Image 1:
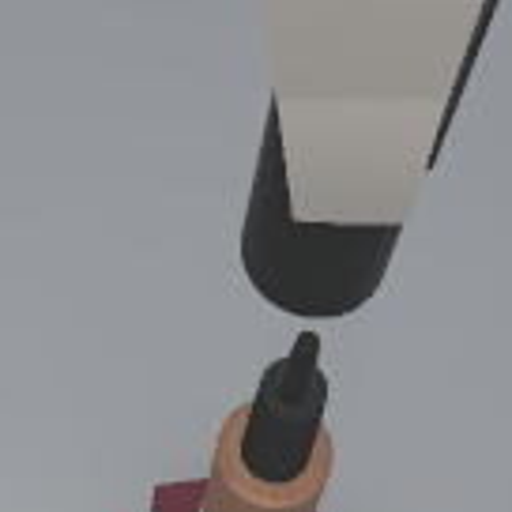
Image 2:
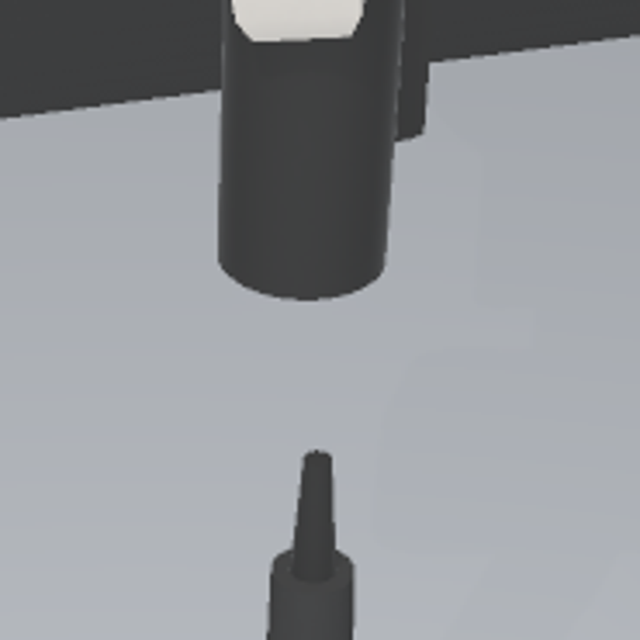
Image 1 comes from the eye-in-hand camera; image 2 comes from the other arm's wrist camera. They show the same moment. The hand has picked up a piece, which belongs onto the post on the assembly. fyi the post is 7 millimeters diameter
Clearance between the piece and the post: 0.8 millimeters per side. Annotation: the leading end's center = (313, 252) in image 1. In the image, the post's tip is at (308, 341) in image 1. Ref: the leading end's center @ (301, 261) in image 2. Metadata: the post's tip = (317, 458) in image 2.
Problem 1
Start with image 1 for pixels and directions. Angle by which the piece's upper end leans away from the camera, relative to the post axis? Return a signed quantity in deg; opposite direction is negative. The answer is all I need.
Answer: 0

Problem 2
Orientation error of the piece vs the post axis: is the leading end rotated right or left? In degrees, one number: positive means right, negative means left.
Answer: -1

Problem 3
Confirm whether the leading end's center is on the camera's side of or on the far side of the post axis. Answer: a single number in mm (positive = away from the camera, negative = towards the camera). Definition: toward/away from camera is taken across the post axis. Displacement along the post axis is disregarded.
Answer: -0.5

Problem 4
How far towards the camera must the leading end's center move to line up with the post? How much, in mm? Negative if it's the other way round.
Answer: -0.5

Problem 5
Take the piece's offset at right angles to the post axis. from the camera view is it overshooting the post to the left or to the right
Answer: to the left

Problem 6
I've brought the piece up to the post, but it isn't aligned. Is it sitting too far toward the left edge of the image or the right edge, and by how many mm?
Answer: The left edge, 1.6 mm
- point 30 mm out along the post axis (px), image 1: (364, 155)
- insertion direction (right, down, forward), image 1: [-0.12, 0.23, 0.97]
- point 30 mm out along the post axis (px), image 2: (334, 63)
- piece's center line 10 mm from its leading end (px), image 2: (308, 123)
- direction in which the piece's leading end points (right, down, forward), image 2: [-0.03, 0.77, 0.64]
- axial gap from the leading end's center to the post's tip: 15.8 mm
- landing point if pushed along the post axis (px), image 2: (294, 457)
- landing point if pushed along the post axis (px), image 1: (288, 340)
